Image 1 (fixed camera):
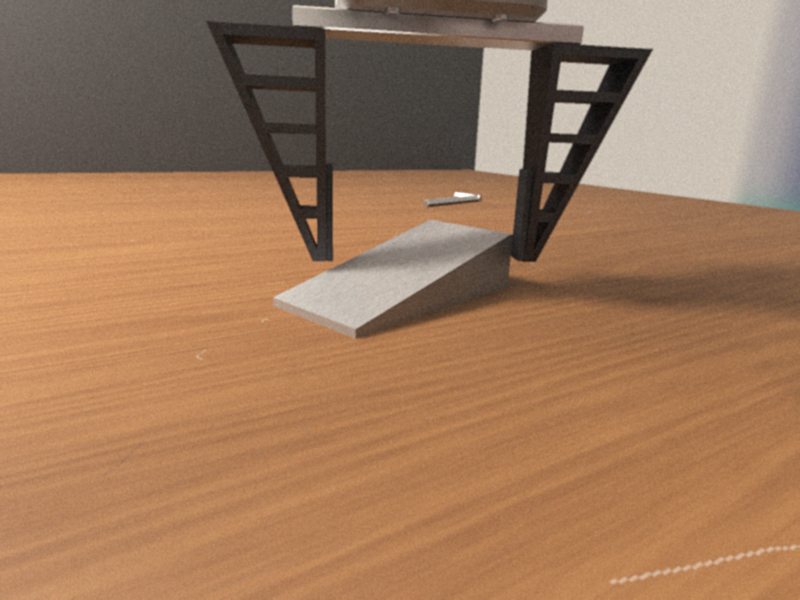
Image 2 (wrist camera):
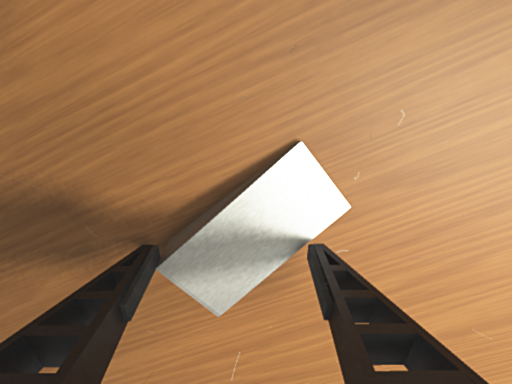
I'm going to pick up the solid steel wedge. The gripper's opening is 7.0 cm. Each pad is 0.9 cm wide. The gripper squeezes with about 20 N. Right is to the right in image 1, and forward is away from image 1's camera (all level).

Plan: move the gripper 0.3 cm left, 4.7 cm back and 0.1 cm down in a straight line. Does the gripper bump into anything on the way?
No.
